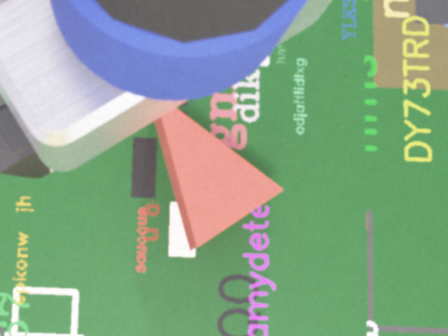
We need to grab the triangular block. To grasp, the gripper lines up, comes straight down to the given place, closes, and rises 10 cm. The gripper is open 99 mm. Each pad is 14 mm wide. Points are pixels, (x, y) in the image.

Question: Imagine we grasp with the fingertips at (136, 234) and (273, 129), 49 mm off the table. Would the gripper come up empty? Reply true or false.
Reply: true
